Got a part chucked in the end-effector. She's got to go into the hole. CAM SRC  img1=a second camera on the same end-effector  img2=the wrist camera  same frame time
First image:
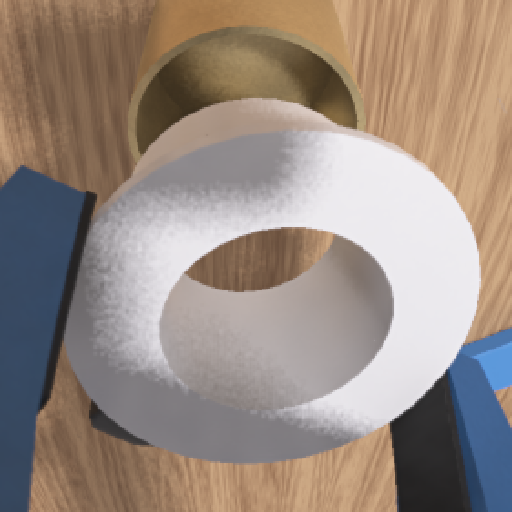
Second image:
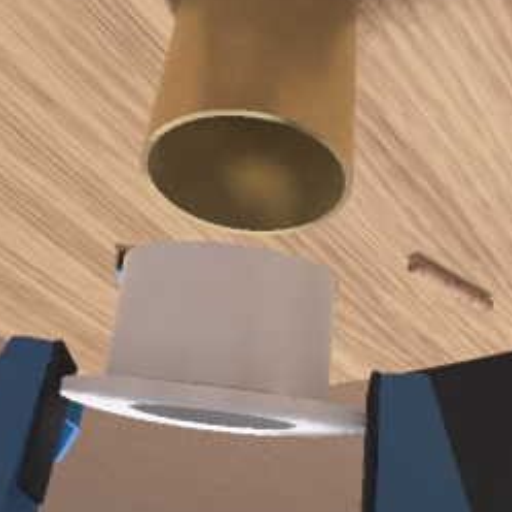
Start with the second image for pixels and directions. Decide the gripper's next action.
Tilt the part's tail end 12° toward the viewer, pivoting on its leading end. Then slide it straight in.
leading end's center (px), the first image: [250, 216]
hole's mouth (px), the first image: [246, 134]
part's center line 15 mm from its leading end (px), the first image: [268, 285]
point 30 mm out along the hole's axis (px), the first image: [250, 280]
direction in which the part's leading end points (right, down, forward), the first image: [-0.14, -0.50, 0.85]
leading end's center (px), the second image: [229, 275]
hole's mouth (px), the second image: [245, 179]
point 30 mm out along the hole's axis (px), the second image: [221, 343]
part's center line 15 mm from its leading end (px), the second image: [218, 370]
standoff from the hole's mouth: 1.85 cm
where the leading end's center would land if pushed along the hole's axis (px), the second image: [243, 178]
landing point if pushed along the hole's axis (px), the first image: [248, 135]
